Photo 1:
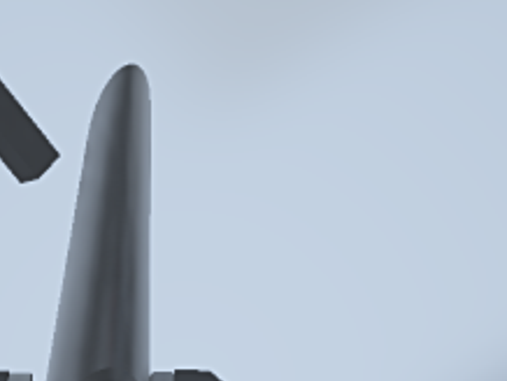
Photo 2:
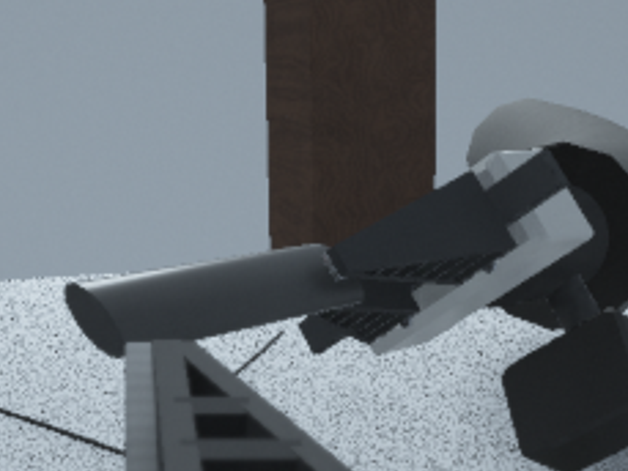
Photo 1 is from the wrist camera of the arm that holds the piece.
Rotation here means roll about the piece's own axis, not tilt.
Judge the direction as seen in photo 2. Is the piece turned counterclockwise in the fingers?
yes
